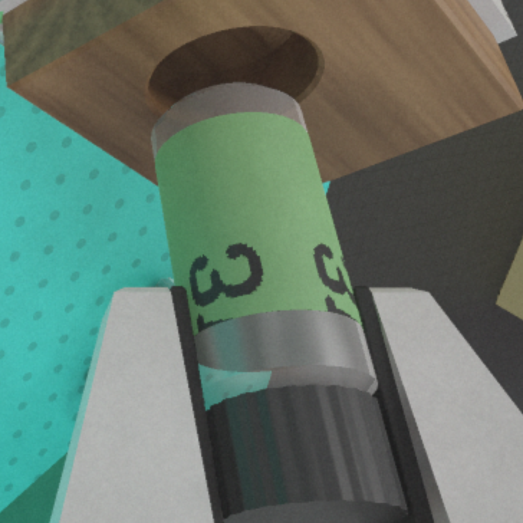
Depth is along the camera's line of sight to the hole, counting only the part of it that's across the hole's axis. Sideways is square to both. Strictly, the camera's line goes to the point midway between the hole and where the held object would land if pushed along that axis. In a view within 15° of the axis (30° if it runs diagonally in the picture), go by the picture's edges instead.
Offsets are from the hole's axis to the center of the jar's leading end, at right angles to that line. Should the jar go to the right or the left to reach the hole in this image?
The right
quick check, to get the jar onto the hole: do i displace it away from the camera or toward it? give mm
toward the camera, 5.4 mm
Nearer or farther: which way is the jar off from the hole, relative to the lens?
Farther
